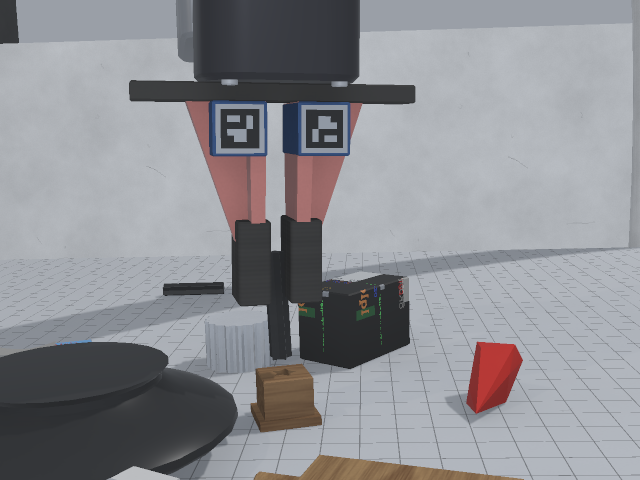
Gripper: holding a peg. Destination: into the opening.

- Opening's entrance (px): x=283, y=372
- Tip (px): x=280, y=357
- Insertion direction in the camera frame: [0.03, 0.99, 0.14]
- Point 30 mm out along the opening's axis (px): x=280, y=287
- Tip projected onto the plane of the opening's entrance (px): x=281, y=373
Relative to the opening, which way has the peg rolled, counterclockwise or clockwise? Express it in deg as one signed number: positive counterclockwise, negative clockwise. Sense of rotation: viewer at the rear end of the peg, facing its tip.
0
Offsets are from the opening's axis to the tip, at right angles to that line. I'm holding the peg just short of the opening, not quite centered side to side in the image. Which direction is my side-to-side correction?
Rightward.
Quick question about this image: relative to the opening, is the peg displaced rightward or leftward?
It's displaced leftward.
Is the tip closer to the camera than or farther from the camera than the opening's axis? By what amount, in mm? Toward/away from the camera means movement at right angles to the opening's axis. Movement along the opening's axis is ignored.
1.4 mm closer
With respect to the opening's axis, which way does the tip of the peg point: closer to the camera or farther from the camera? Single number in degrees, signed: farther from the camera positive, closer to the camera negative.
0
